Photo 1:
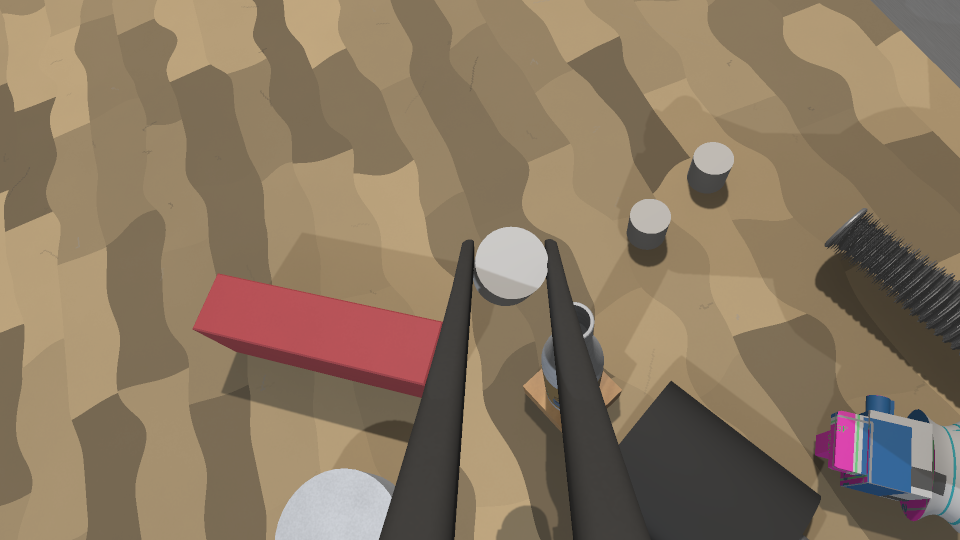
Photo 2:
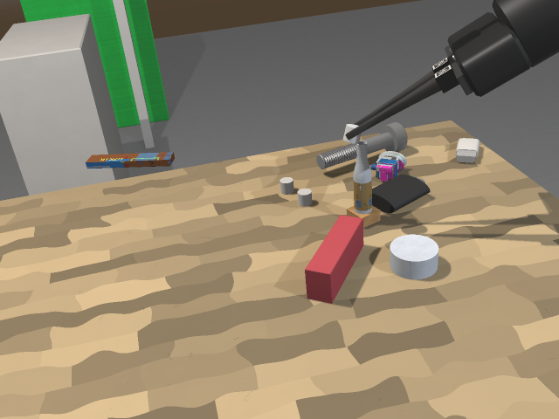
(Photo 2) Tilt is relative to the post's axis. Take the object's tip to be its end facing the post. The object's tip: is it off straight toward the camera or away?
Toward, by 10°.
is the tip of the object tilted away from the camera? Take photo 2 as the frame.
no
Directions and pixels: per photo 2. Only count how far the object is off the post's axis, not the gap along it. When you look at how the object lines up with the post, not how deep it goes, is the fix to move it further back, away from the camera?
Yes
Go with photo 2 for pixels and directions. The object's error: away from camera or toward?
Toward the camera.
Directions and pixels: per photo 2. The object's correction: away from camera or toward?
Away from the camera.
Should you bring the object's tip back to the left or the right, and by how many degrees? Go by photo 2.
The right, 15°
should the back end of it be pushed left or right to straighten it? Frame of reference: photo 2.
left
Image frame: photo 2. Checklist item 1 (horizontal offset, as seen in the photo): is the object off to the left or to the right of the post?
Left
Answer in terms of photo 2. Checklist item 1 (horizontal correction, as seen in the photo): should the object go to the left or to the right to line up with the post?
Right
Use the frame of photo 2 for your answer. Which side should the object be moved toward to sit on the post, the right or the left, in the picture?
right
